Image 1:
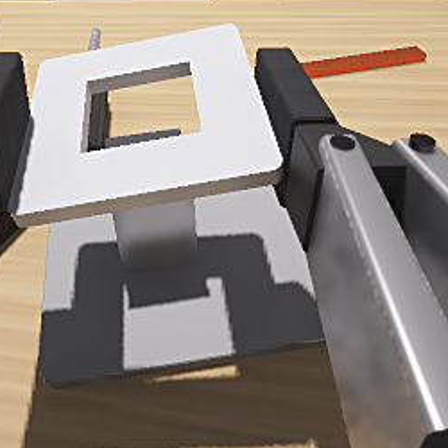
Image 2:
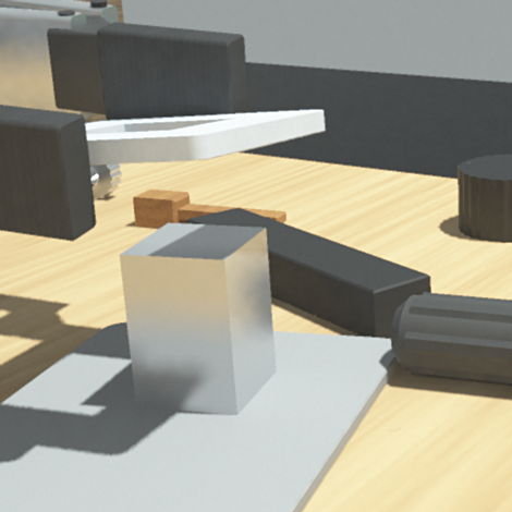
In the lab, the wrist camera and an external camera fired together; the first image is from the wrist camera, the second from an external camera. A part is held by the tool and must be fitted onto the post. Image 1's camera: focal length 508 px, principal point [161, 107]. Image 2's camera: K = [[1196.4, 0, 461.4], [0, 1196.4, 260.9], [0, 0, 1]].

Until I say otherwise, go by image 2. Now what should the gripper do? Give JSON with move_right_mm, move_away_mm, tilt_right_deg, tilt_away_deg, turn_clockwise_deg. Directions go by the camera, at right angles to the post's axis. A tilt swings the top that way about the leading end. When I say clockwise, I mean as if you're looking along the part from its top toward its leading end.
{"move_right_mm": 8.4, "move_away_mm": -3.8, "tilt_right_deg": 1, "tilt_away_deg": -8, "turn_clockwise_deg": -4}
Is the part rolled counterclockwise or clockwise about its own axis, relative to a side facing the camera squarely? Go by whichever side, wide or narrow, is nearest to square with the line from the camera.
clockwise
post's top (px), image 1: [146, 157]
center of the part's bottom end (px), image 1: [142, 118]
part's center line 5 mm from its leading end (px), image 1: [138, 104]
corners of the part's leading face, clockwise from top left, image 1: [45, 73], [236, 36], [286, 183], [13, 230]
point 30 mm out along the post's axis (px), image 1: [135, 74]
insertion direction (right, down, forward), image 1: [0.08, 0.82, 0.56]
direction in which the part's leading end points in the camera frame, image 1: [0.19, 0.76, 0.63]
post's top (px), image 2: [195, 240]
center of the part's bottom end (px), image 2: [148, 149]
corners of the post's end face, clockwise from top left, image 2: [119, 254], [168, 223], [265, 227], [224, 260]
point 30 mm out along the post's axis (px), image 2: [183, 112]
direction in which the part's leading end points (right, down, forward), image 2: [0.07, 0.98, 0.19]
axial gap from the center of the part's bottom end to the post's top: 21 mm
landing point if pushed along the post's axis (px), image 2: [157, 239]
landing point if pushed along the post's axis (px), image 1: [150, 176]
